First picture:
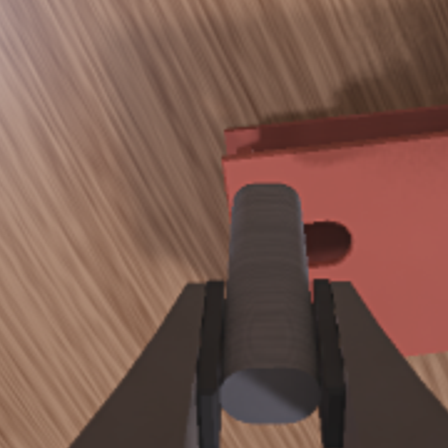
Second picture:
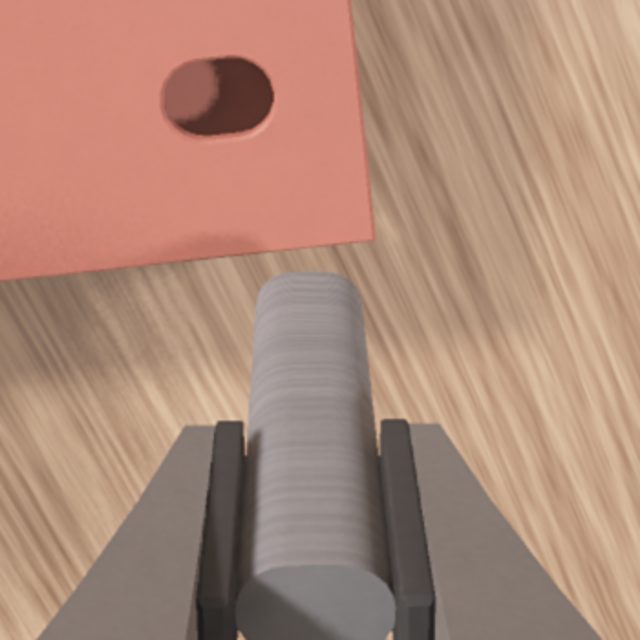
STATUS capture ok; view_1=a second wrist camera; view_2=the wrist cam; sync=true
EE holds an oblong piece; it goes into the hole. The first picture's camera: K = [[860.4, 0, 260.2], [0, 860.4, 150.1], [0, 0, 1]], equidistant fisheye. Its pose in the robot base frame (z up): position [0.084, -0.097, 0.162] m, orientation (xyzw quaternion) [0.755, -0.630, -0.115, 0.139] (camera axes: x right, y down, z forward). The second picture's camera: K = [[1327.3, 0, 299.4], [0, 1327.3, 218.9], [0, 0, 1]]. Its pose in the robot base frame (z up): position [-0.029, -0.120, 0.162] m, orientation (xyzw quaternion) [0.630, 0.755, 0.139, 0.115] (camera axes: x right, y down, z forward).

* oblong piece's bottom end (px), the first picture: (266, 205)
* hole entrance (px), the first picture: (319, 244)
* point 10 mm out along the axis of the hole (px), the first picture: (322, 270)
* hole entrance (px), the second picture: (218, 100)
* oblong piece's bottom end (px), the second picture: (309, 306)
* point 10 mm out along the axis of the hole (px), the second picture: (213, 125)
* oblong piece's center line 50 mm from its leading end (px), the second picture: (315, 608)
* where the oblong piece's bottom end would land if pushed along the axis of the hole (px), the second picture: (307, 239)
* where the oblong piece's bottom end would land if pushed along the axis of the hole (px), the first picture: (265, 161)
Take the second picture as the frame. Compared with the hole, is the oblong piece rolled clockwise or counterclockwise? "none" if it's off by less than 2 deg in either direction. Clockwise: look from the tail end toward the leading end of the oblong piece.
clockwise
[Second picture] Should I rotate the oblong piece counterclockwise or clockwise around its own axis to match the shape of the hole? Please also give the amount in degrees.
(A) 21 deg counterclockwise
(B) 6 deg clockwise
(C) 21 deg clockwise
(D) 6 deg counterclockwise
D
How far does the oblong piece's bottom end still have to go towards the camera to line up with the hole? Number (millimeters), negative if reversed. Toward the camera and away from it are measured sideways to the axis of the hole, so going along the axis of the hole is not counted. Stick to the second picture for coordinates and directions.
+16.0
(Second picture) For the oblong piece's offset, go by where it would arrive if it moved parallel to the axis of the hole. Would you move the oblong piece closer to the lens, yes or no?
Yes
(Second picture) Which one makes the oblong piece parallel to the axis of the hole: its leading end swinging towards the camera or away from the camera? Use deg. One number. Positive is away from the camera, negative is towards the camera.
0
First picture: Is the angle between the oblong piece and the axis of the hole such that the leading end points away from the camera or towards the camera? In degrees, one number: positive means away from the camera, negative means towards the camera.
0
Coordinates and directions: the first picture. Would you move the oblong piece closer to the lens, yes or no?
No
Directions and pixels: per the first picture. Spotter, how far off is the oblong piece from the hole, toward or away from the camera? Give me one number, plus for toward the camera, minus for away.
+17.8 mm
